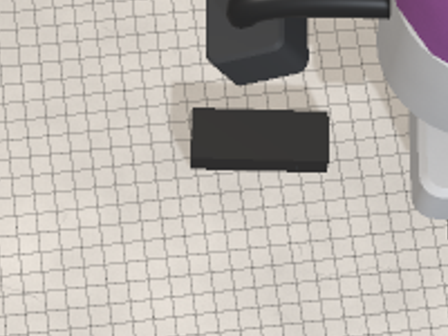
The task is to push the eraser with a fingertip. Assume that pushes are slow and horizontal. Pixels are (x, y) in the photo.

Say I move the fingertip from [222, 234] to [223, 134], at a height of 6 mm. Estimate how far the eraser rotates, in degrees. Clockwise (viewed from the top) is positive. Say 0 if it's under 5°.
34
